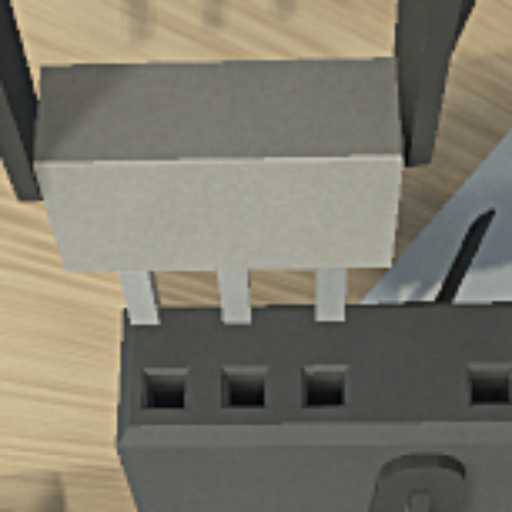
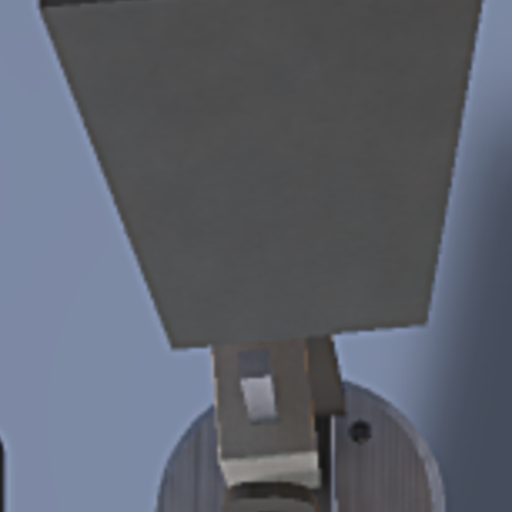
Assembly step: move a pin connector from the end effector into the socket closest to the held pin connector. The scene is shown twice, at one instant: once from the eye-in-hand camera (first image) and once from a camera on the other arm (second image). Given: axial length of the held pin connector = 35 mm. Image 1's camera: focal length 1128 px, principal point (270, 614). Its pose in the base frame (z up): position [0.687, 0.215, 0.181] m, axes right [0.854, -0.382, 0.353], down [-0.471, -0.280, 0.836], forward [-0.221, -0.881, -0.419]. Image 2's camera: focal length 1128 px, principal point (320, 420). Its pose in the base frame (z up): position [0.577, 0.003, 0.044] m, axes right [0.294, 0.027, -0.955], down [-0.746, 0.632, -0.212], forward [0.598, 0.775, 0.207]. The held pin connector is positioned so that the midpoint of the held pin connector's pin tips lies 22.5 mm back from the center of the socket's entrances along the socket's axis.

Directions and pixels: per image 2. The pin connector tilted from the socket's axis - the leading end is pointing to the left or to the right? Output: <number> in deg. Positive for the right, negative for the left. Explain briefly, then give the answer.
Leading end at (246, 272)
30 mm back along its center line: (263, 362)
If it were straight, that would be at (263, 362)
The difference has a component of 0.1 px to the left
At about 6.8 px/mm, that's 0.1 / 6.8 = 0.0 mm
Its tail end leans asin(0.0 / 30) = 0° that way
Answer: 0
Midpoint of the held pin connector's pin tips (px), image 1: (237, 310)
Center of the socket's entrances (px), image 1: (245, 387)
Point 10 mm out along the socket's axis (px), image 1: (241, 350)
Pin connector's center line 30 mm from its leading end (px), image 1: (221, 144)
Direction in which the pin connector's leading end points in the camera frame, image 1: [0.03, 0.33, 0.94]
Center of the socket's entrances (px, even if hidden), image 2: (247, 176)
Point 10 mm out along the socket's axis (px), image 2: (255, 222)
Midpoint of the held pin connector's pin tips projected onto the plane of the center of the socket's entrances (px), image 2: (228, 177)
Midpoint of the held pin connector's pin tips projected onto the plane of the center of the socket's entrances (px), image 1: (246, 399)
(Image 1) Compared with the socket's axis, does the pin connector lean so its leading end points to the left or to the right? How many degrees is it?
0°
